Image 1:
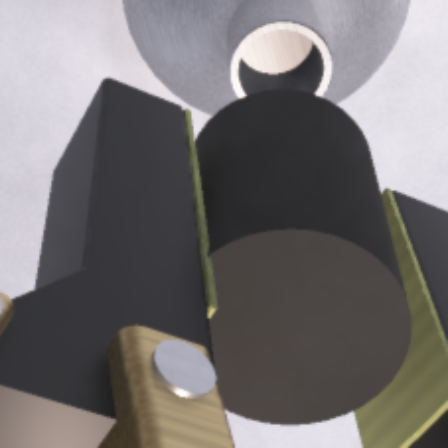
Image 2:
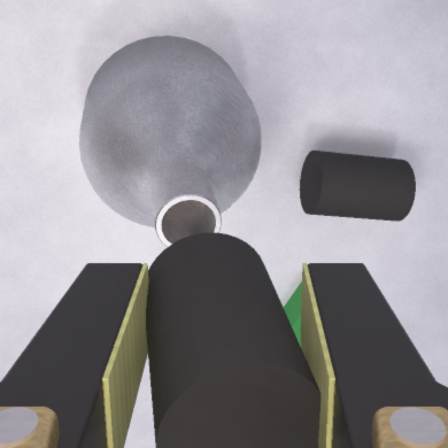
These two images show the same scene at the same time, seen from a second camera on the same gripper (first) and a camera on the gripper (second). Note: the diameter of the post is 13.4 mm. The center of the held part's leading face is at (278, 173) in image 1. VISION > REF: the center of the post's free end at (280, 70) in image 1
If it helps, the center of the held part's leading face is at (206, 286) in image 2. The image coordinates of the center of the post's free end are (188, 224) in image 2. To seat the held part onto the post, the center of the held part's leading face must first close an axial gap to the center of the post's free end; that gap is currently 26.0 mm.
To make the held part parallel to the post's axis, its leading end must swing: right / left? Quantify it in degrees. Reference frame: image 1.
2 degrees left

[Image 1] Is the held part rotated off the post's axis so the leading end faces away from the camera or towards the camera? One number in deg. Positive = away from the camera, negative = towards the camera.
-1

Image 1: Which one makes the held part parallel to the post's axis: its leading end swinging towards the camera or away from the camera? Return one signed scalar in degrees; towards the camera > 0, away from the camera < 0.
-1

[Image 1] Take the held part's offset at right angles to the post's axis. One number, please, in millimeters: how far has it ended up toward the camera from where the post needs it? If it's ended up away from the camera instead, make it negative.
-2.4 mm

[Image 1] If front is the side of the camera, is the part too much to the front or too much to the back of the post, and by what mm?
Too much to the back, 2.4 mm.

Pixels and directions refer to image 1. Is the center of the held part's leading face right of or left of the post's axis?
left

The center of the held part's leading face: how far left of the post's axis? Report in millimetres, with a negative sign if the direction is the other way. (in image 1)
2.2
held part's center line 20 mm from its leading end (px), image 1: (284, 268)
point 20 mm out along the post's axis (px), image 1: (291, 129)
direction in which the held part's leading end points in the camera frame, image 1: [0.13, -0.49, 0.86]
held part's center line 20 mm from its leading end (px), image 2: (228, 372)
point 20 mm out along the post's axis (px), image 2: (200, 282)
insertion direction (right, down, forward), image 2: [-0.18, -0.41, 0.90]
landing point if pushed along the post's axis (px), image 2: (189, 210)
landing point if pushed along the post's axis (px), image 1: (266, 90)
